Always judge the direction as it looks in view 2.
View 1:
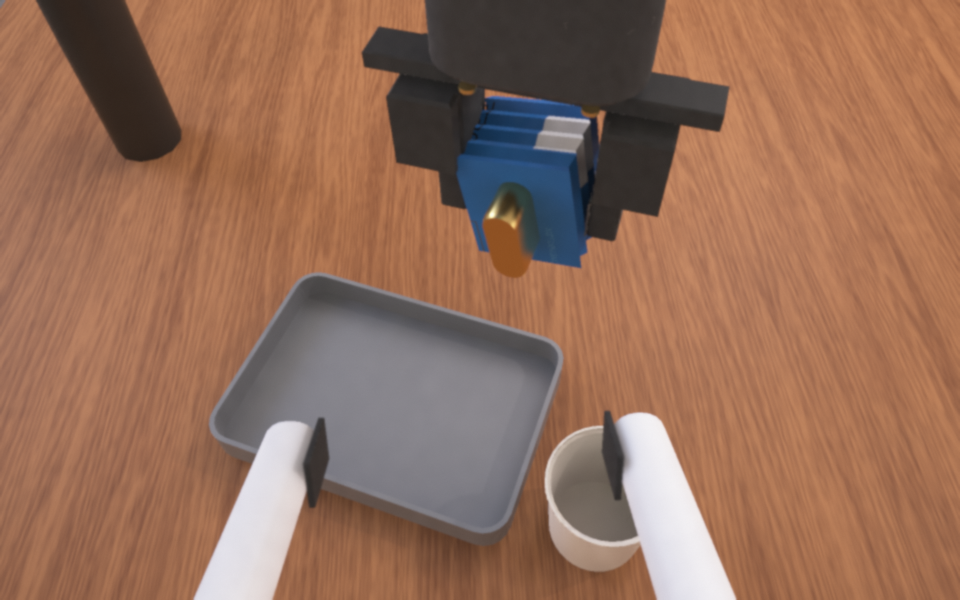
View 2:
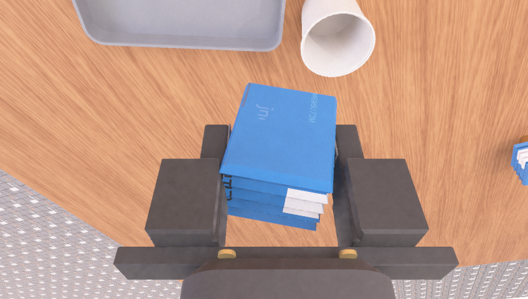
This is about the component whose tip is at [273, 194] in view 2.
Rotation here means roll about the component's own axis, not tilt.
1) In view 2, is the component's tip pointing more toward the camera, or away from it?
Away

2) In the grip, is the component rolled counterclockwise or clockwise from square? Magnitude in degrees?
10° clockwise

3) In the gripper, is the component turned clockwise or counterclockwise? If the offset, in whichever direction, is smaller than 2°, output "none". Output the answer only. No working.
Clockwise
